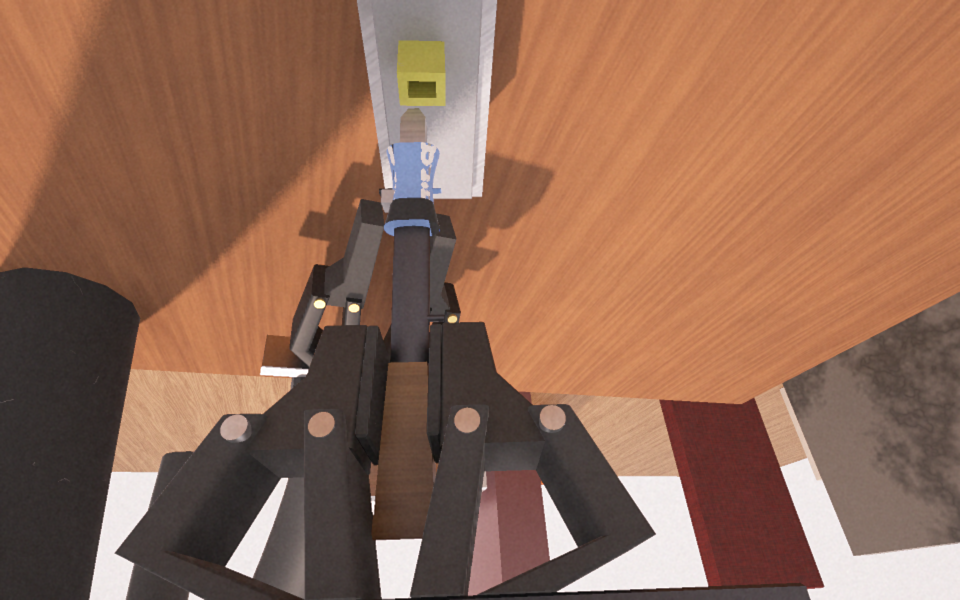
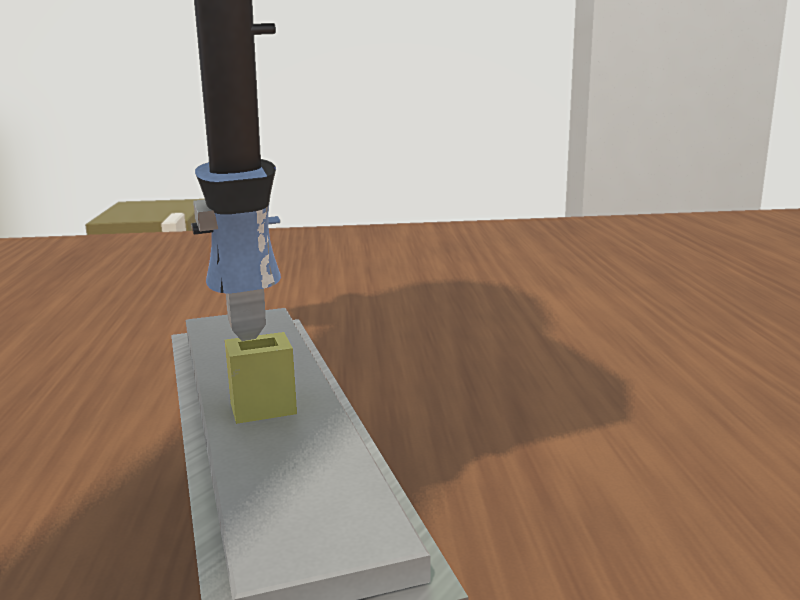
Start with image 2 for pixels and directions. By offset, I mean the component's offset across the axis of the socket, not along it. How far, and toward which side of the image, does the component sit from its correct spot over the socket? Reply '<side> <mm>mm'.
left 1.8mm

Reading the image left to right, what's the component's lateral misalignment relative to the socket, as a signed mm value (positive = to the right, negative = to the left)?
-1.8 mm

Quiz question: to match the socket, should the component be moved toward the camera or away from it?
Away from it

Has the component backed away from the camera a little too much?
No

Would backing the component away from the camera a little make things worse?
No

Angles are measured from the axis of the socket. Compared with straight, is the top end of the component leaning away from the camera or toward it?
Toward

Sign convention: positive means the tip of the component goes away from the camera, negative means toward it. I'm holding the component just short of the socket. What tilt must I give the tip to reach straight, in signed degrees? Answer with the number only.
-14

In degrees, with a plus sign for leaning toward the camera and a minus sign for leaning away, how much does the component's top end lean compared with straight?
+14°
